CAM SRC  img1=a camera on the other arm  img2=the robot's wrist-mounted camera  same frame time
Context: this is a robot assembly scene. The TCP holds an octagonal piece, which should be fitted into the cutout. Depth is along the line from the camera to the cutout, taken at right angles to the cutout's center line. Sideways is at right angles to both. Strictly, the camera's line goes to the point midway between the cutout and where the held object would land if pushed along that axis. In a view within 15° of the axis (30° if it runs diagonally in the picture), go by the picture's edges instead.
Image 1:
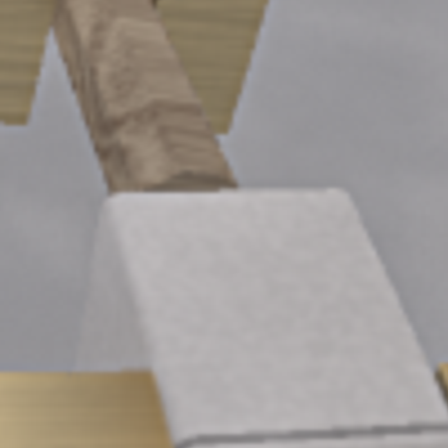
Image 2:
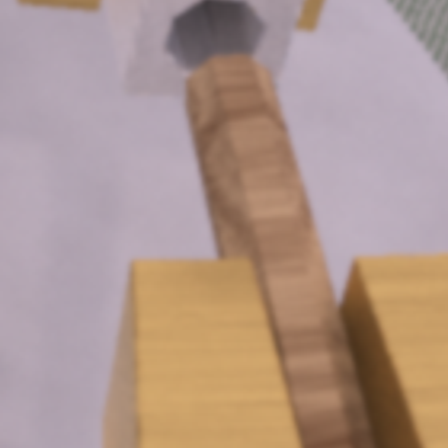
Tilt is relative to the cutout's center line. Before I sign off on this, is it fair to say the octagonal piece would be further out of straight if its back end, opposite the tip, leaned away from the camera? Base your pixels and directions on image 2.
Yes
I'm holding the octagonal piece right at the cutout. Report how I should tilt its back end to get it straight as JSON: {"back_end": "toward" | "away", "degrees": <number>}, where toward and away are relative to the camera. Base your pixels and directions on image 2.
{"back_end": "toward", "degrees": 2}
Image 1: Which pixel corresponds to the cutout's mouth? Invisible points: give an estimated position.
[208, 290]
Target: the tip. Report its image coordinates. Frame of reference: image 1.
[186, 220]
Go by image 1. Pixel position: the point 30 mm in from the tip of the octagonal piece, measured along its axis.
[99, 6]
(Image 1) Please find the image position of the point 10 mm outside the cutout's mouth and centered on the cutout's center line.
[176, 198]
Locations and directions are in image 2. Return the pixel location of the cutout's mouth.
[215, 38]
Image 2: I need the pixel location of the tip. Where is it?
[226, 87]
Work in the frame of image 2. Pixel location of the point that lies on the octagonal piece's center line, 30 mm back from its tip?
[289, 339]
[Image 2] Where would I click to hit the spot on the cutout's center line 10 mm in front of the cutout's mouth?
[233, 104]
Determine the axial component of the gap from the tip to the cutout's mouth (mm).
7 mm
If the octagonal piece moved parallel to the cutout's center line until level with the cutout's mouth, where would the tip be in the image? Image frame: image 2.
[213, 38]
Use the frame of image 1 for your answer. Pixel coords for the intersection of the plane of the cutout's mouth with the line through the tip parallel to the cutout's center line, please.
[211, 290]
